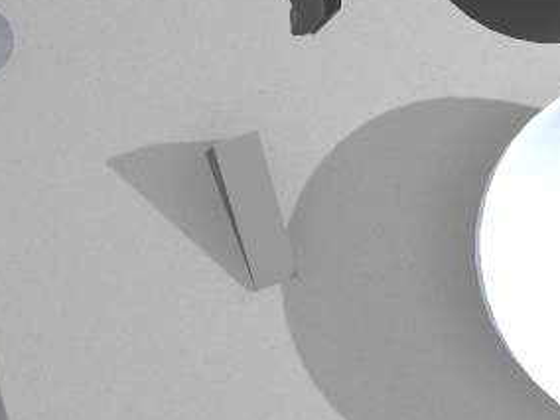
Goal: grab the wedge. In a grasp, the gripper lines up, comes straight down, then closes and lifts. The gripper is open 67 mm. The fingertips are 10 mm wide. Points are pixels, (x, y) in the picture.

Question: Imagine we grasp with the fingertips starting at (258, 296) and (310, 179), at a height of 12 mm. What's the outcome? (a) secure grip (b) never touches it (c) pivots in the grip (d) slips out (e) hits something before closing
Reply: d
